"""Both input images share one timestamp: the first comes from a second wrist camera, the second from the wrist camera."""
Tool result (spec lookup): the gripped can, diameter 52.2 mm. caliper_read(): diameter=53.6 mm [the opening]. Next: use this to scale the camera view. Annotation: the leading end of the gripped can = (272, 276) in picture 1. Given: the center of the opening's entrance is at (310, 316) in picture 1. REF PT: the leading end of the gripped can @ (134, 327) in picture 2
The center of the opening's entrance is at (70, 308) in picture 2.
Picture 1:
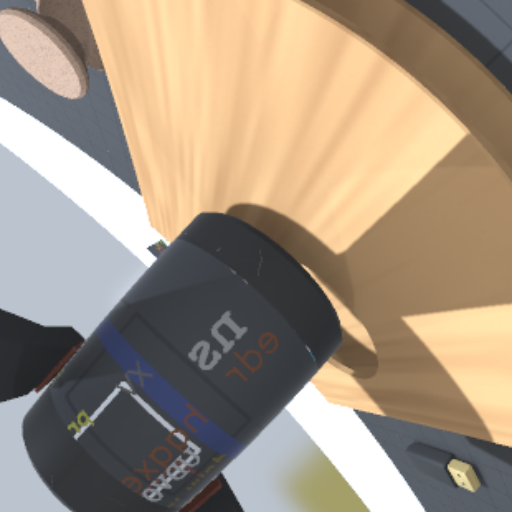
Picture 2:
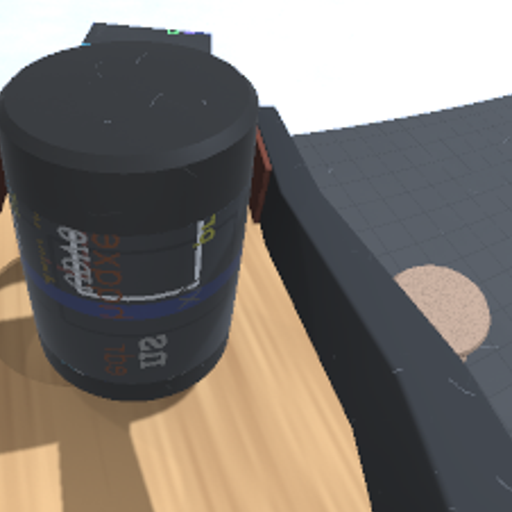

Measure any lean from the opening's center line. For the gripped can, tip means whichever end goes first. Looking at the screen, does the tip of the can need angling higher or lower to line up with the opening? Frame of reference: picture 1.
Lower

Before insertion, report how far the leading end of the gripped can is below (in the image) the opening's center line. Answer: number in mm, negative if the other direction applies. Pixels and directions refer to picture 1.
-15.7

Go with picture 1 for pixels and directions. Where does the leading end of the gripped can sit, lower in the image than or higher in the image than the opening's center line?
higher

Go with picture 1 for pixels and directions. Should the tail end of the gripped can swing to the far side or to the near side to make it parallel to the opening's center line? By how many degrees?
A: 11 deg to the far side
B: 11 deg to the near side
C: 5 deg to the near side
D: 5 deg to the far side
C

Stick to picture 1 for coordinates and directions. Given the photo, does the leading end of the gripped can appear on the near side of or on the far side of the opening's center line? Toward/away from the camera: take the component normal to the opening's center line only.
near side

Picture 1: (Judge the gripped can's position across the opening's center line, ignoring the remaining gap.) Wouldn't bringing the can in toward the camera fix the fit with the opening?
No
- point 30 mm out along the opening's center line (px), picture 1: (244, 385)
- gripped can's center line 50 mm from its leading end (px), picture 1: (151, 408)
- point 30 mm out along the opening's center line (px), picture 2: (64, 245)
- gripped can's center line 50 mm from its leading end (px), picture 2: (129, 194)
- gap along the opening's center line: 4.0 mm
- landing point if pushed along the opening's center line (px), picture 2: (133, 334)
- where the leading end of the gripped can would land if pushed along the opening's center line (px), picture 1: (281, 267)

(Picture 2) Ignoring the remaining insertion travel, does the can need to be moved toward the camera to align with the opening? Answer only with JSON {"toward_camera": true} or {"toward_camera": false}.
{"toward_camera": false}

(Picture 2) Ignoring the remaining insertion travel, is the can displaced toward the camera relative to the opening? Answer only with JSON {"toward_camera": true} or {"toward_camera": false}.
{"toward_camera": true}
